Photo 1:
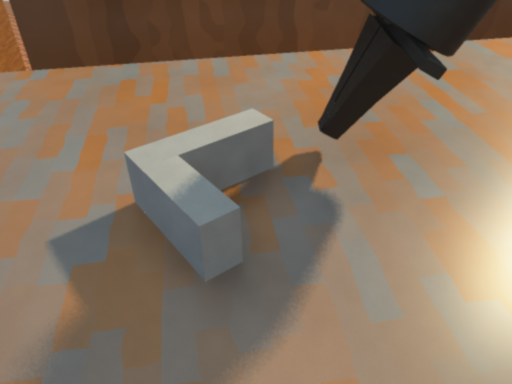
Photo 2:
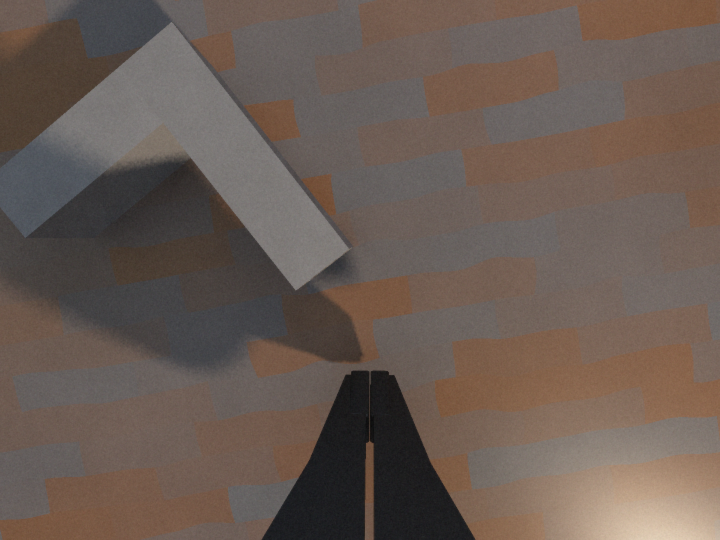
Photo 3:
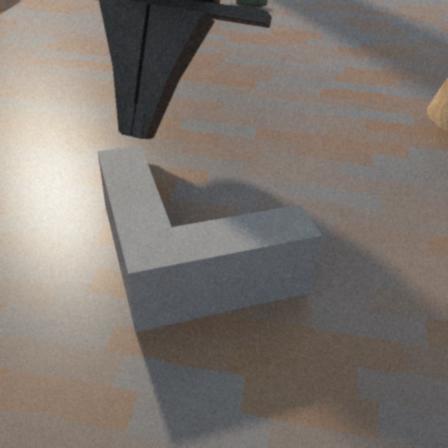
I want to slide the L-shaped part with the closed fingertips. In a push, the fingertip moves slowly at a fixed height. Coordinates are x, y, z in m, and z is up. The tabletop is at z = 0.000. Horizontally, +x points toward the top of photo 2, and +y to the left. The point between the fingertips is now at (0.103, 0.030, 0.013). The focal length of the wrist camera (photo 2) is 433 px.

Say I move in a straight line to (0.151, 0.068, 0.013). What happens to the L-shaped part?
It slides along with almost no turn.

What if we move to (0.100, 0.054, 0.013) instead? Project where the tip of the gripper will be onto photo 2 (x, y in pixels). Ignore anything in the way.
(297, 390)

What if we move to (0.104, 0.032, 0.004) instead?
(362, 372)

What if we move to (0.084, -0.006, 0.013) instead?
(476, 439)
